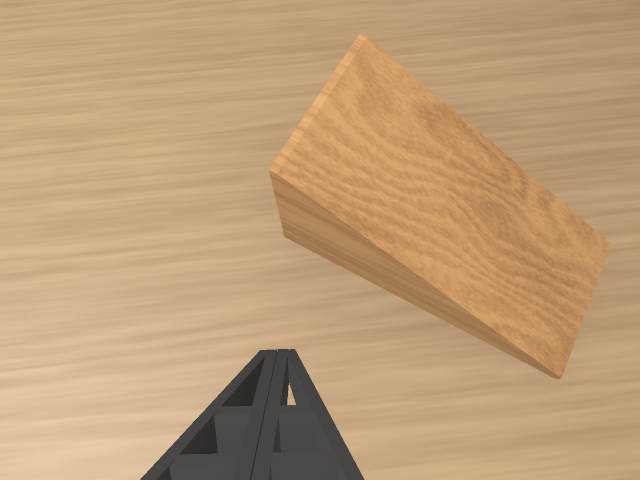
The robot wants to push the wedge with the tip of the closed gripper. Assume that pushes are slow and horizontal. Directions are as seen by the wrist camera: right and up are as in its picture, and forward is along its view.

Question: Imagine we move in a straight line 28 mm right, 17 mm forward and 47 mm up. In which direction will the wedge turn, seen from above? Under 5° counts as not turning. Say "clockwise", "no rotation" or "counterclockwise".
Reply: clockwise
